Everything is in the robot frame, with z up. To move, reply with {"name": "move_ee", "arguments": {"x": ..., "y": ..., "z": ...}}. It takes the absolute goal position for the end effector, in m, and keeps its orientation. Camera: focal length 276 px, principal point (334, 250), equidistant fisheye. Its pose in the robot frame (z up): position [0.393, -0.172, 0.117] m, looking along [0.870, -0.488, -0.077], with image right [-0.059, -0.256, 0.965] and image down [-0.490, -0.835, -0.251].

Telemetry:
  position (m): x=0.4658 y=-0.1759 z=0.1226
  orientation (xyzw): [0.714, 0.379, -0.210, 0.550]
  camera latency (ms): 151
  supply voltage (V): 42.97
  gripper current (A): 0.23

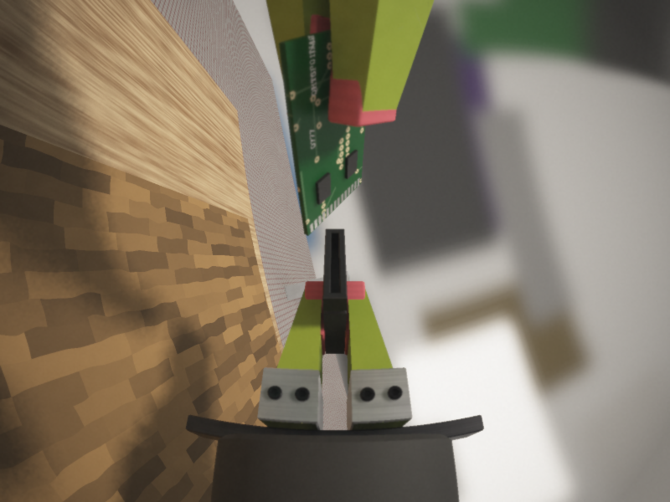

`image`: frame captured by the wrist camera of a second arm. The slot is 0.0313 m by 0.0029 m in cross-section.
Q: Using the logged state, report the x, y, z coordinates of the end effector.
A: x=0.4658 y=-0.1759 z=0.1226
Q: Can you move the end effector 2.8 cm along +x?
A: {"name": "move_ee", "arguments": {"x": 0.4938, "y": -0.1759, "z": 0.1226}}
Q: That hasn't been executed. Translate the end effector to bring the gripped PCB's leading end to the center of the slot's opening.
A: {"name": "move_ee", "arguments": {"x": 0.4642, "y": -0.1944, "z": 0.1176}}
